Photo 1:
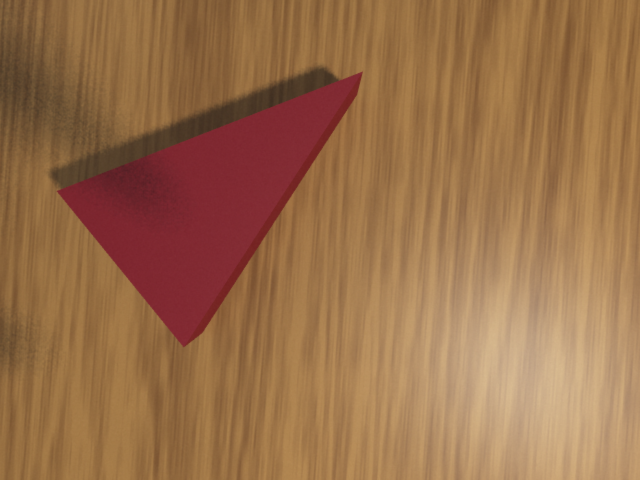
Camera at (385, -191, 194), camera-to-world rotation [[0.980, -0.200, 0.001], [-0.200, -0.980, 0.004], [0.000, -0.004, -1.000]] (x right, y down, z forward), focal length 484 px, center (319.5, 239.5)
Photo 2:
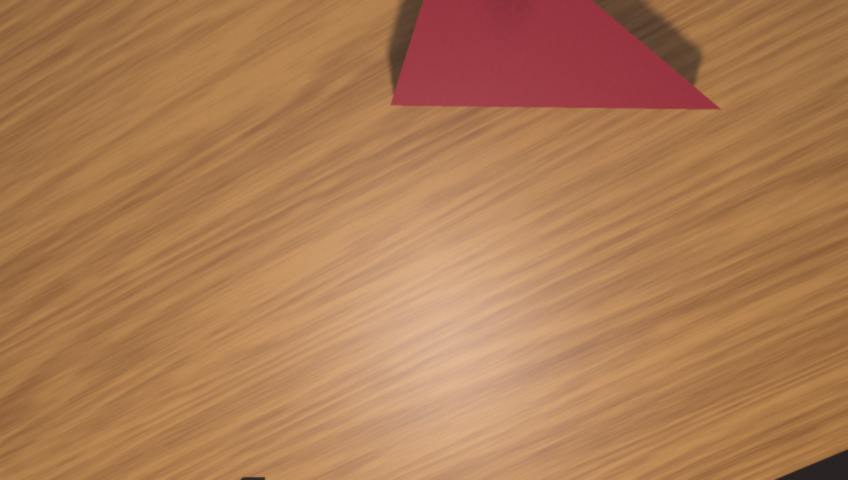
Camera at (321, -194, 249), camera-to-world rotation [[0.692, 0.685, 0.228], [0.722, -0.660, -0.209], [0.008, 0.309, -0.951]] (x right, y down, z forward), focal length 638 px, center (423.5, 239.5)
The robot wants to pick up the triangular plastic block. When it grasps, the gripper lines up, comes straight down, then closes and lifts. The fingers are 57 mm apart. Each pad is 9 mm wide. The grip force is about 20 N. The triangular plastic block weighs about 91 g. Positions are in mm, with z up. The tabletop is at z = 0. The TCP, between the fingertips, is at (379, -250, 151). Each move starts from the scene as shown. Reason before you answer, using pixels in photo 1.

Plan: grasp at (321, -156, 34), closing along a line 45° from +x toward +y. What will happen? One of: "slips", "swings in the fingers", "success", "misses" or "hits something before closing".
Open fingertips: (64, 246) and (159, 102)
Their height above the table: 34 mm
Way in: clear.
Between the pads: nothing. They close 7 mm short of it.
Answer: misses

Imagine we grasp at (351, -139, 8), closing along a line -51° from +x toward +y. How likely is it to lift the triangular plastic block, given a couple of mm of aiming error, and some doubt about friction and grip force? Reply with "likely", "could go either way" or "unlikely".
Open fingertips: (150, 78) and (264, 172)
Their height above the table: 8 mm
Way in: a finger hits the triangular plastic block at (270, 161).
Answer: unlikely
